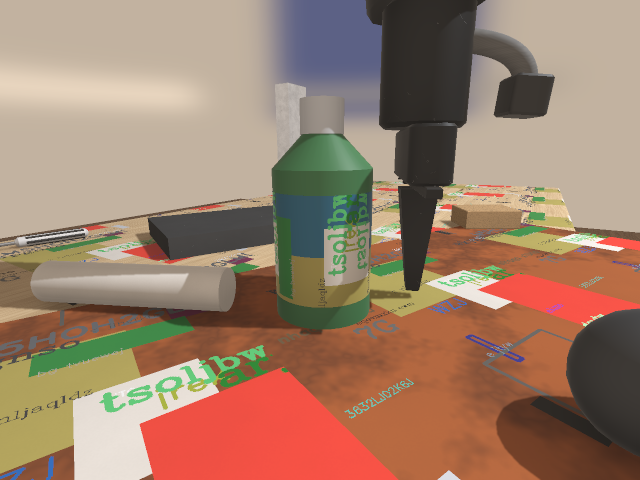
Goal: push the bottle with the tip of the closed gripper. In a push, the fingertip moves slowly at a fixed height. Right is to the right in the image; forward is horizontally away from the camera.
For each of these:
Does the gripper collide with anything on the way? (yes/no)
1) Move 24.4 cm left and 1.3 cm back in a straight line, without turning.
yes
